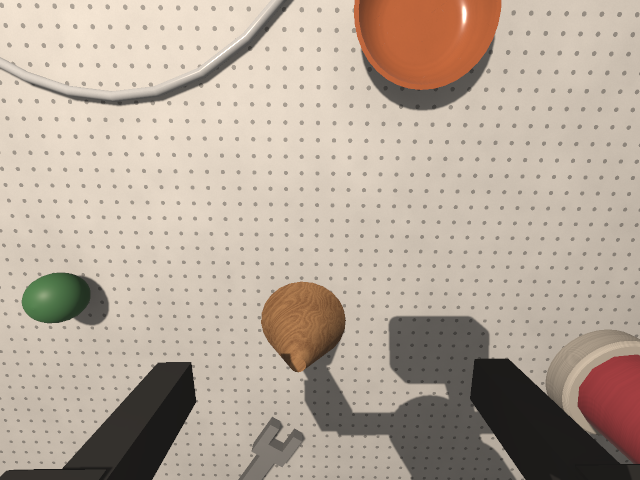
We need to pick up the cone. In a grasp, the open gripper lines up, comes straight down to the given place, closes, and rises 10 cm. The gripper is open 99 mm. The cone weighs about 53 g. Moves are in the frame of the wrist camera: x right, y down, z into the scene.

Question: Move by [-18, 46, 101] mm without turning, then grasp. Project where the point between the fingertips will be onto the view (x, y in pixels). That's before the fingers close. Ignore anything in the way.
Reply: [300, 370]

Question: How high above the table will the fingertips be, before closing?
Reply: 37 mm

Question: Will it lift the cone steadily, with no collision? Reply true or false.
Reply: false

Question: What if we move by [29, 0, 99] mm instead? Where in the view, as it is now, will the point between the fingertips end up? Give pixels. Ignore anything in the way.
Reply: [366, 308]

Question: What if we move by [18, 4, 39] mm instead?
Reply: [364, 346]

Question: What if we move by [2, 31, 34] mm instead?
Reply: [333, 405]
